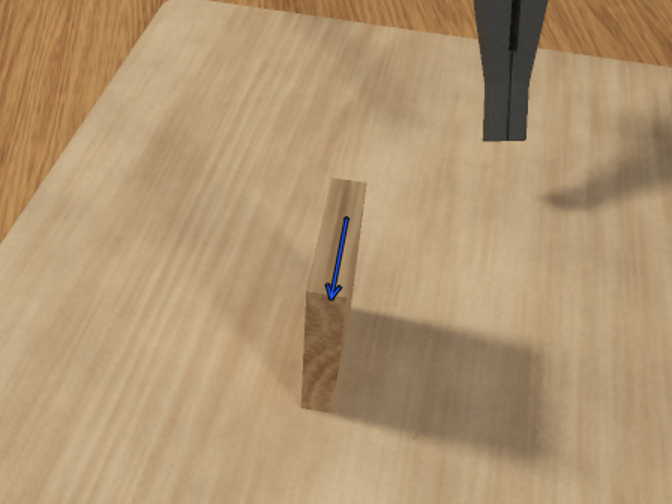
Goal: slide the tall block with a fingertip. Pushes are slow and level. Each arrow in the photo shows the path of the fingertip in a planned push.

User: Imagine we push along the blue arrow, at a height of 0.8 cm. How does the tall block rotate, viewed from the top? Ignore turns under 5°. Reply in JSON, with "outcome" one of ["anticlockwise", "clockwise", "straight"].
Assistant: {"outcome": "straight"}
